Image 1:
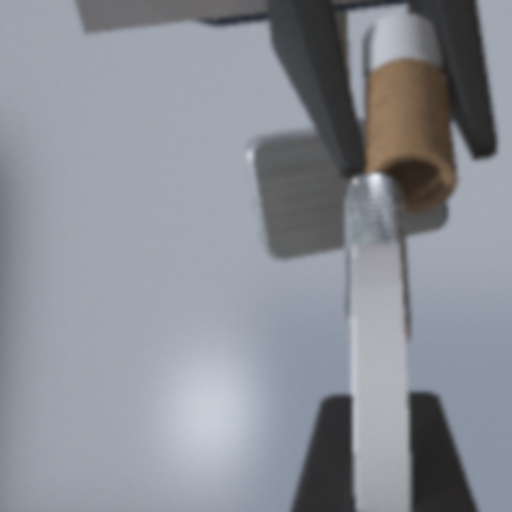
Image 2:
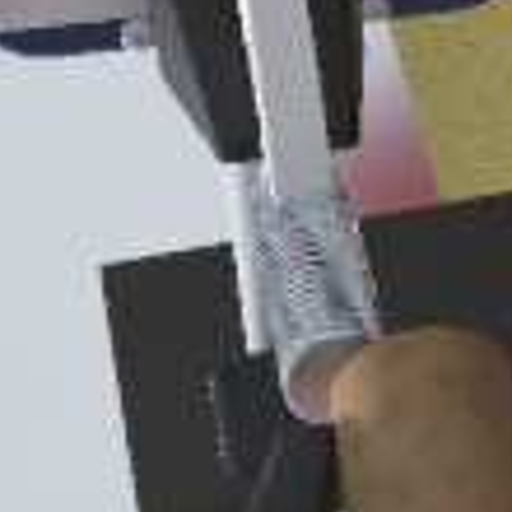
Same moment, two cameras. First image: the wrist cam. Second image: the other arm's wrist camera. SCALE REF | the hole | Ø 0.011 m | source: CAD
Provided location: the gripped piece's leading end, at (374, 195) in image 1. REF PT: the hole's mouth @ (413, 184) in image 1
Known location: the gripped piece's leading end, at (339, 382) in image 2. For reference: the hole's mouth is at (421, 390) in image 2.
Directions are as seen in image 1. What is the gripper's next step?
Swing the gripped piece's rear end 11 degrees away from the viewer, pivoting on its tip. Move the gripped piece 0.007 m to the right. Then guide it straight in.
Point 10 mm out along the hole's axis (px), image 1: (416, 227)
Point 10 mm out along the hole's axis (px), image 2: (404, 310)
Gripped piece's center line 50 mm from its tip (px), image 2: (285, 129)
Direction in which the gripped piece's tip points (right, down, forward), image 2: [0.21, 0.46, -0.86]
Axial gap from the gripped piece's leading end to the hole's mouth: 0.003 m
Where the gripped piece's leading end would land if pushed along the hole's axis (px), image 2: (342, 403)
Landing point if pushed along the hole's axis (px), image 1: (373, 184)
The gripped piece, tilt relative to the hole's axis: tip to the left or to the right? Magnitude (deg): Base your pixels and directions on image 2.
Right, 2 degrees
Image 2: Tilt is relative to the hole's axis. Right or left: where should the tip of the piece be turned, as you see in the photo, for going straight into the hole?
left
